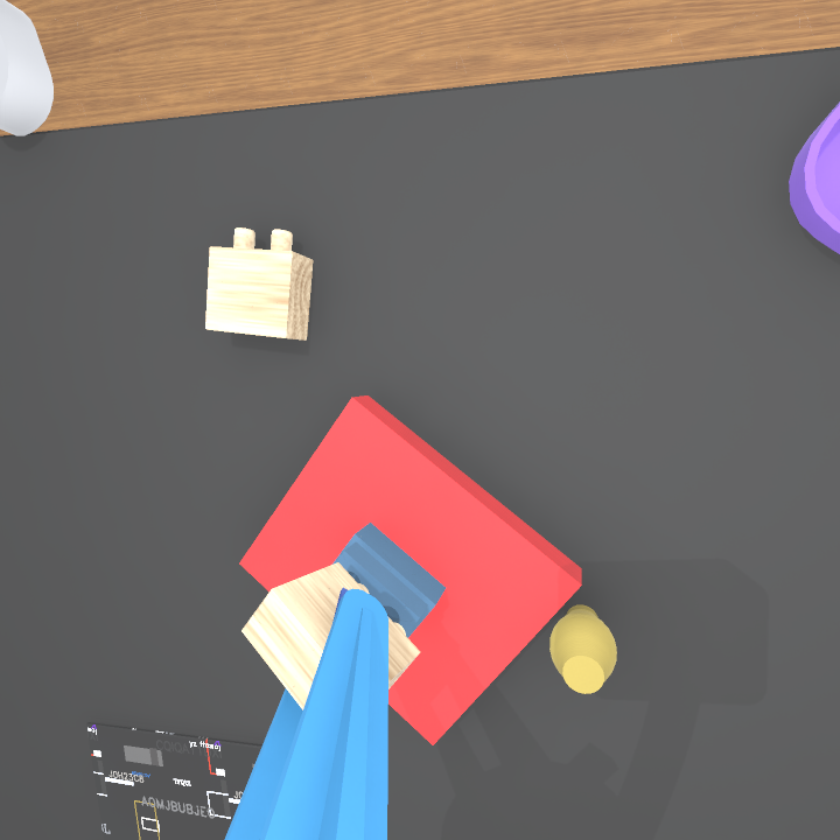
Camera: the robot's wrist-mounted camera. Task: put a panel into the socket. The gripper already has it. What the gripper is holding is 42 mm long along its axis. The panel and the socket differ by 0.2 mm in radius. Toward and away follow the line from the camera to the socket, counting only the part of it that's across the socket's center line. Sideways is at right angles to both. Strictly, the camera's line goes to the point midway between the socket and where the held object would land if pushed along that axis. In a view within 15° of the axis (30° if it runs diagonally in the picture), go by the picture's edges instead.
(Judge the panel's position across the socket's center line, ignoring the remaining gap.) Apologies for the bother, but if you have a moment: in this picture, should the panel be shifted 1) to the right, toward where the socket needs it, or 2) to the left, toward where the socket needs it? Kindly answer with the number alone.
2
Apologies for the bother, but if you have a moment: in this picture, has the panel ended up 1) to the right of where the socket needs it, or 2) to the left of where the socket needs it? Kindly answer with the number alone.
1
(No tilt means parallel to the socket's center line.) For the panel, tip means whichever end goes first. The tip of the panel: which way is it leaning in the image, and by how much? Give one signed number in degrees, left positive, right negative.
-10.0°
